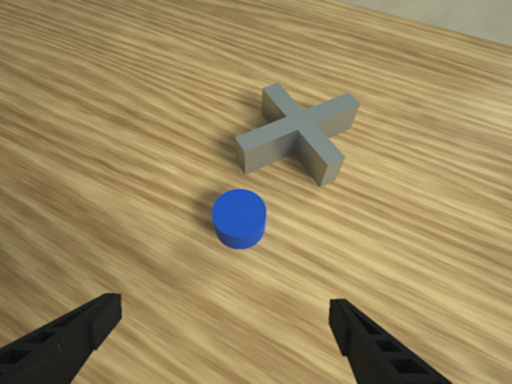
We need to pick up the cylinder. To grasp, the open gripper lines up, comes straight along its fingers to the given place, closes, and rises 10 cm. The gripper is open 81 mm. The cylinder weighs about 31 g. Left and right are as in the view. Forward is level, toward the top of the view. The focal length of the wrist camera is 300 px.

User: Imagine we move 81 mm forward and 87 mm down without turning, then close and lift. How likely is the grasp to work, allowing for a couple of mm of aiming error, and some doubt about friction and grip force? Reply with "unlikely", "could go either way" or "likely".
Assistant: likely

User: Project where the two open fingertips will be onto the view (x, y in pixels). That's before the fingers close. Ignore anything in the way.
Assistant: (186, 220) and (290, 223)

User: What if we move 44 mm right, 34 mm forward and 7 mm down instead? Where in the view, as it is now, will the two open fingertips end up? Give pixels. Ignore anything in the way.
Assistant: (237, 233) and (408, 237)

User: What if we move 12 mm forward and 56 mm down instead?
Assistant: (162, 304) and (303, 307)

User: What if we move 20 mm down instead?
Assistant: (137, 315) and (318, 319)

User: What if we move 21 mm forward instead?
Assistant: (134, 253) and (322, 258)

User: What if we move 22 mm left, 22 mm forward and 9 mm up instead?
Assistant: (71, 242) and (271, 247)

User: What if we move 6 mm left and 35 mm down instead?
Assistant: (135, 321) and (299, 325)

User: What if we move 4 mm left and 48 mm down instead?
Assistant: (147, 324) and (301, 328)
